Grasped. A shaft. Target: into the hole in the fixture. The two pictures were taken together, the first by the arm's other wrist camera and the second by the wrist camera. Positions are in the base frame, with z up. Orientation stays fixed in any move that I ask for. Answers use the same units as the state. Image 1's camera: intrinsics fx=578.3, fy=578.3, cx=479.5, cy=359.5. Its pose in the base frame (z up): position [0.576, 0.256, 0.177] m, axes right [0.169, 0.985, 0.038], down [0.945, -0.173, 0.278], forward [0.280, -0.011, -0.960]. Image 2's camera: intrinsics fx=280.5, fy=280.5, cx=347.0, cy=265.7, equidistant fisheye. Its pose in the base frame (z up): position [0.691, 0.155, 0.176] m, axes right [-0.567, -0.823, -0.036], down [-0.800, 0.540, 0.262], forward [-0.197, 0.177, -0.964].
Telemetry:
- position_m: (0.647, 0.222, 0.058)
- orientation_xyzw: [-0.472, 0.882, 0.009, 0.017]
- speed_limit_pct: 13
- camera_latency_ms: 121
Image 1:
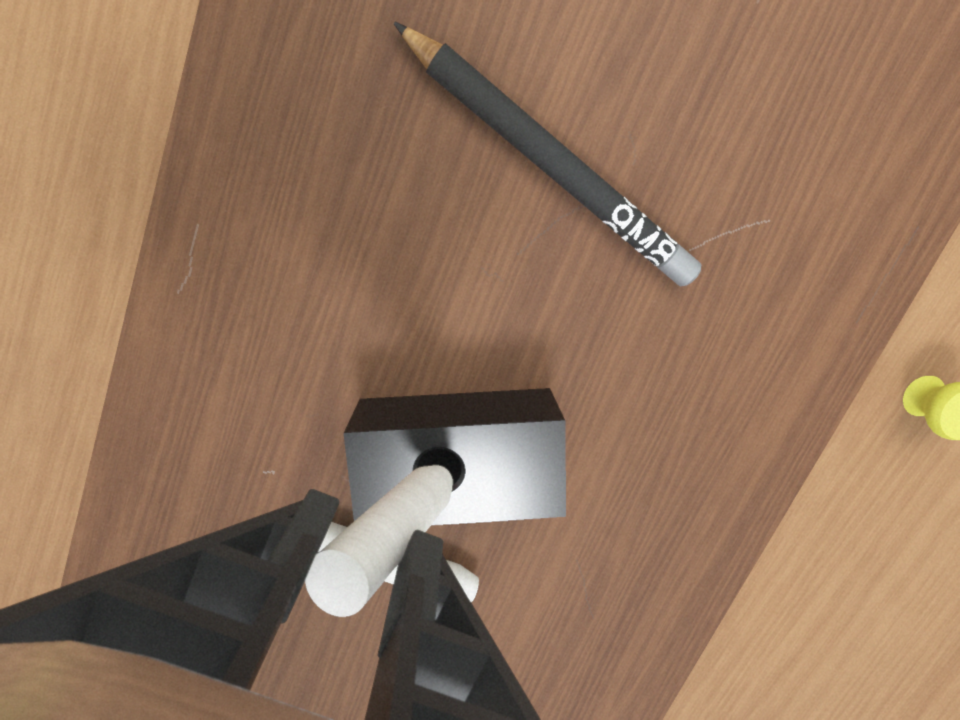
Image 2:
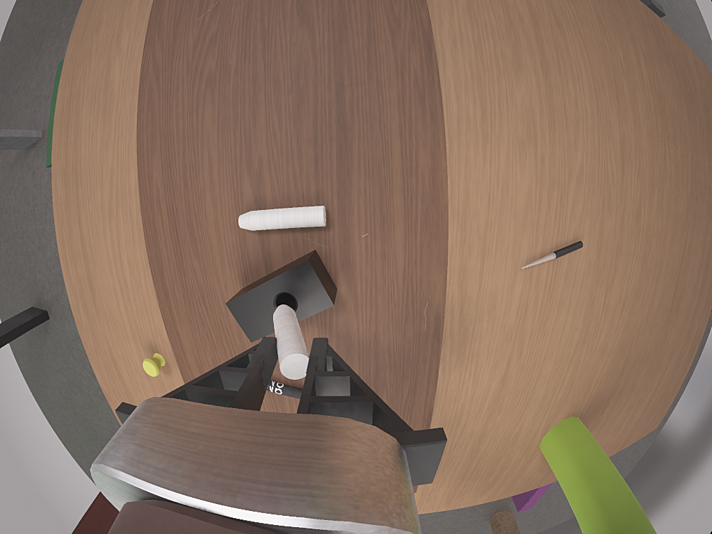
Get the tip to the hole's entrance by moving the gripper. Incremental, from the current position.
(0.002, 0.000, -0.009)
